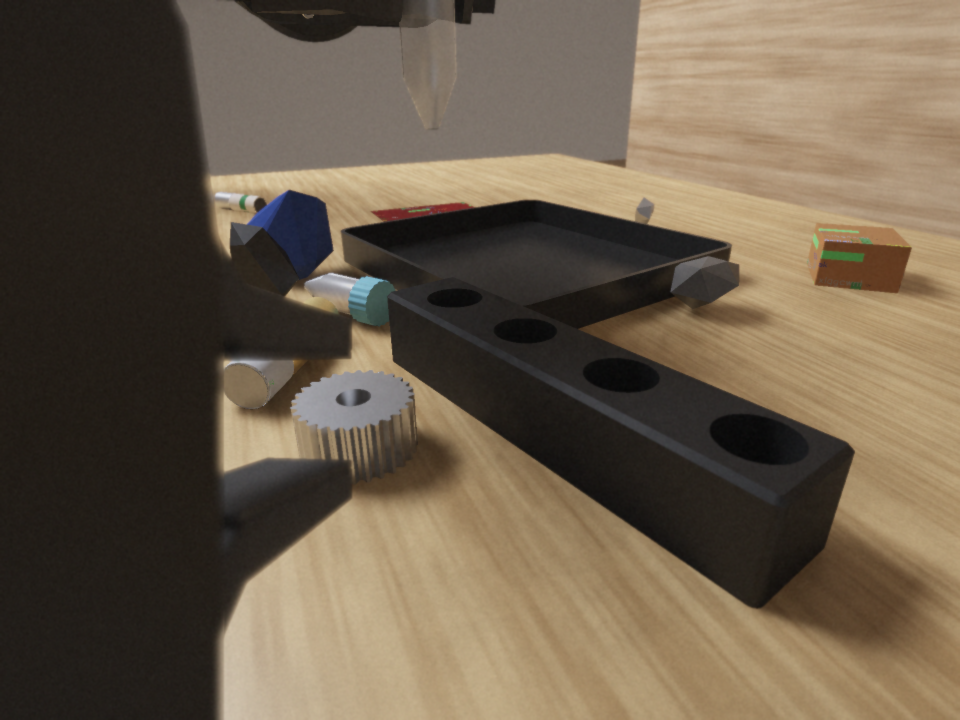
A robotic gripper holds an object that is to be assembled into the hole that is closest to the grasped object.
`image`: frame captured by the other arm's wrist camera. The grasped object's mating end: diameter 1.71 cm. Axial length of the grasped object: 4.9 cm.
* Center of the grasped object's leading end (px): (432, 129)
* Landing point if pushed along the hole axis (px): (439, 299)
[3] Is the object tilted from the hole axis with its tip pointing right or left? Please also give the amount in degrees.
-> 0°
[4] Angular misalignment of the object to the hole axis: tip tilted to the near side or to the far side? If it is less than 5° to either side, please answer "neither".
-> neither
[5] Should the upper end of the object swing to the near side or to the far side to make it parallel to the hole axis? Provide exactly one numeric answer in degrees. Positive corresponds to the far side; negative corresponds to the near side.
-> 0
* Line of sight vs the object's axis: 86°
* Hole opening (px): (454, 297)
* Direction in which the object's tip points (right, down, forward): [0.01, 0.90, 0.43]
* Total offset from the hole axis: 5.6 mm
